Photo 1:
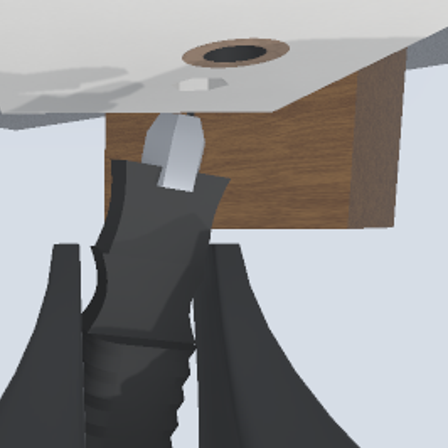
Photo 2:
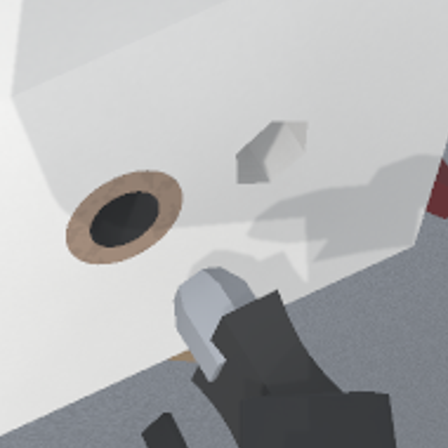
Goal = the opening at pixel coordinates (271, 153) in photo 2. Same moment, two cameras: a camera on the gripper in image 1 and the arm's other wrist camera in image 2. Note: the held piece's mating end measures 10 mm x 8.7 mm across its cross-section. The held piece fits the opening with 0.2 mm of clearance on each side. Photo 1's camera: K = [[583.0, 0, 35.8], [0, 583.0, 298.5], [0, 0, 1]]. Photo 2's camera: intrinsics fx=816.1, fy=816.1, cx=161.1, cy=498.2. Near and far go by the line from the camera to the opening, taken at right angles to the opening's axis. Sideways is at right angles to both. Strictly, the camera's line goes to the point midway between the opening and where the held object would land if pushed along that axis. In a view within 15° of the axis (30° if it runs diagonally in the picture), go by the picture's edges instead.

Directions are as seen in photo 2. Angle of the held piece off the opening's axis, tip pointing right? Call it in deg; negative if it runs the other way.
-3

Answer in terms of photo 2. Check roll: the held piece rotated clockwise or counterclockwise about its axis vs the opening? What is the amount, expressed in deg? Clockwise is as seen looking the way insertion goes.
Clockwise, 13 degrees

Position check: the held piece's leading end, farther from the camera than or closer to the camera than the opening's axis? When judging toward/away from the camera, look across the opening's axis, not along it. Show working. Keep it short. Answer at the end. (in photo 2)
Photo 2: tip at [196, 283], opening at [271, 153]
Photo 1: tip at [180, 116], opening at [199, 84]
Let g be the gap along the axis, d the offset away from photo 2's camera, and s the offset to the right in photo 2
s ≈ -15.0 mm
In photo 2 it looks 7.0 mm out along the axis: 0.83 g + 0.56 d + 0.05 s = 7.0
In photo 1 it looks -2.7 mm across the axis (right is positive): -1.0 d + 0.03 s = -2.7
Solving: g = 7.8 mm, d = 2.2 mm
So: Farther

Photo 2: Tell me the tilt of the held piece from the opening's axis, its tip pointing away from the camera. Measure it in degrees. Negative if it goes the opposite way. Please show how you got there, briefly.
If it were straight, the held piece would be seen about 60° from end-on
It's seen about 71° from end-on
Its tail end leans 71 - 60 = 11° farther from the camera, so its tip points closer to the camera
So: -11
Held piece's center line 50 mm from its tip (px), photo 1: [118, 409]
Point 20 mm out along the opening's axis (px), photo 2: [353, 286]
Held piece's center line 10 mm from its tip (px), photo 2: [239, 351]
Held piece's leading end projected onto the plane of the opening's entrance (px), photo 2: [170, 234]
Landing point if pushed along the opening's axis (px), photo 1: [182, 64]

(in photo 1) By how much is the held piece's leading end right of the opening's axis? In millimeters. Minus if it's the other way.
-2.9

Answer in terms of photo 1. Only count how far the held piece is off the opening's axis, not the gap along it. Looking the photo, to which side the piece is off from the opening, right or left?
Left
